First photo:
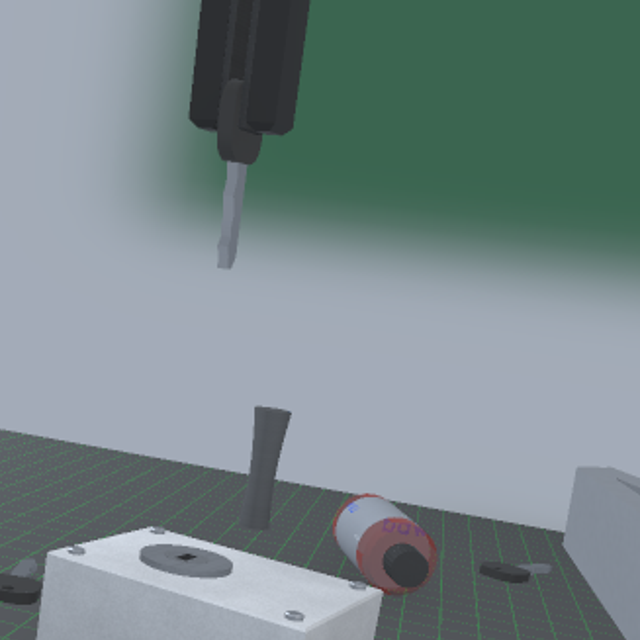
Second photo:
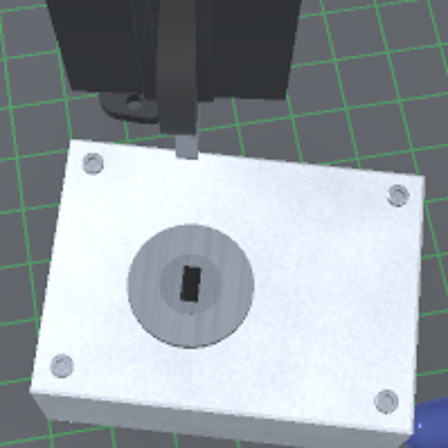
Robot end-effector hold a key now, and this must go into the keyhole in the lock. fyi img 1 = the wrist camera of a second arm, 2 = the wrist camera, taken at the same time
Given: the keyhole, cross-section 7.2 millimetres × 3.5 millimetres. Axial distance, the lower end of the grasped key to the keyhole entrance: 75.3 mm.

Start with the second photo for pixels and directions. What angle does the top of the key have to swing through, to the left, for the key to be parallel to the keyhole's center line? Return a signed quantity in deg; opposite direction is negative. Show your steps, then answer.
Tip at [187, 152]
30 mm back along its center line: [182, 55]
If it were straight, that would be at [187, 44]
The difference has a component of 4.8 px to the left
At about 9.19 px/mm, that's 4.8 / 9.19 = 0.5 mm
Its top leans asin(0.5 / 30) = 1° that way, so its tip points to the right
Final answer: -1
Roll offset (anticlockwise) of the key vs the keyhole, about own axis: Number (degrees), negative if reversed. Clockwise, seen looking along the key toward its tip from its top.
+3
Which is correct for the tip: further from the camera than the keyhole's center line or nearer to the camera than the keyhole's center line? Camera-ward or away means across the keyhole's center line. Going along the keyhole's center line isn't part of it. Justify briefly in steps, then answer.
The second photo: tip at [187, 152], keyhole at [190, 284]
The first photo: tip at [224, 268], keyhole at [186, 557]
Let g be the gap along the axis, d the offset away from the second photo's camera, and s the offset to the right in the second photo
s ≈ -0.5 mm
In the second photo it looks 17.6 mm out along the axis: 0.29 g + 0.96 d = 17.6
In the first photo it looks 72.1 mm out along the axis: 0.97 g + 0.23 d - 0.09 s = 72.1
Solving: g = 75.3 mm, d = -4.4 mm
Final answer: Nearer
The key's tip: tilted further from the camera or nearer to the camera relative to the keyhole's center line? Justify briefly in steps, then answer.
If it were straight, the key would be seen about 23° from end-on
It's seen about 21° from end-on
Its top leans 23 - 21 = 2° nearer to the camera, so its tip points further from the camera
Final answer: Further
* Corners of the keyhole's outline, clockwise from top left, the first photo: [174, 557], [187, 553], [198, 556], [185, 560]
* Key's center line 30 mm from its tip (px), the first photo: [239, 140]
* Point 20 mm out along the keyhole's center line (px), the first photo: [197, 484]
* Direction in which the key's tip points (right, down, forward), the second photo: [0.00, 0.29, 0.96]
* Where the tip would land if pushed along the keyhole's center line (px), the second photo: [188, 304]
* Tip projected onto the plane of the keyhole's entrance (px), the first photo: [179, 559]
